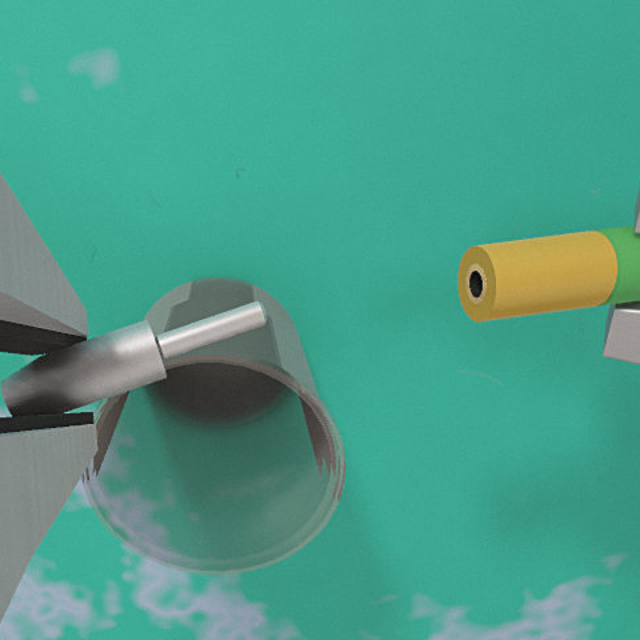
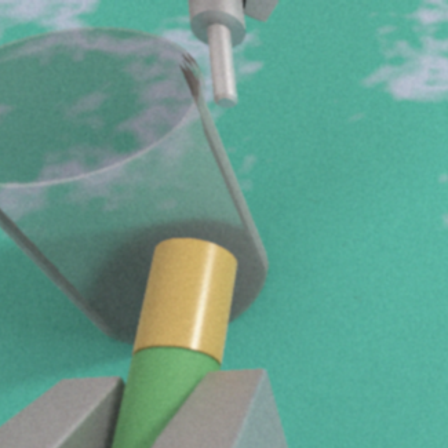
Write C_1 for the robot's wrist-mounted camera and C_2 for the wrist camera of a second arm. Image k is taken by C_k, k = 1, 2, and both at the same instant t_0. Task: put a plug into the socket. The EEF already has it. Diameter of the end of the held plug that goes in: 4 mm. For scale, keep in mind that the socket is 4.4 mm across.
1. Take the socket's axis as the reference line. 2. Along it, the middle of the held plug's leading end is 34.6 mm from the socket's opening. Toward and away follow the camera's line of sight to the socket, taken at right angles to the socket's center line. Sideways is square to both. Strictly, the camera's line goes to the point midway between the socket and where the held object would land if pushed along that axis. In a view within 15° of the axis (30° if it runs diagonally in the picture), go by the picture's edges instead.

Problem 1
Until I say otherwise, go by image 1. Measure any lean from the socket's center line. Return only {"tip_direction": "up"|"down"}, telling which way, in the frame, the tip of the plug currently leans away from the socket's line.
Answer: {"tip_direction": "up"}
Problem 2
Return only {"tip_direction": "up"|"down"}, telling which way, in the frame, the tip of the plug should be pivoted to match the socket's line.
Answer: {"tip_direction": "down"}
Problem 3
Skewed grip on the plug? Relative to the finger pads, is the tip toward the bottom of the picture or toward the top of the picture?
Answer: Up
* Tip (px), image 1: (263, 311)
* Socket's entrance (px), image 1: (476, 284)
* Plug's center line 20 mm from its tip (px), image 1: (145, 352)
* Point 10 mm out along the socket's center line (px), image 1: (415, 292)
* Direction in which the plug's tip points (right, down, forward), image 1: [0.95, -0.33, 0.02]
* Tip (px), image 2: (226, 103)
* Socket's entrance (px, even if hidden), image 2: (196, 258)
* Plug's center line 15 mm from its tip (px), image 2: (219, 41)
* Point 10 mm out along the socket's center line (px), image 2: (206, 209)
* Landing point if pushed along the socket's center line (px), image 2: (197, 258)
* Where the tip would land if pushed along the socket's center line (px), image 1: (475, 284)
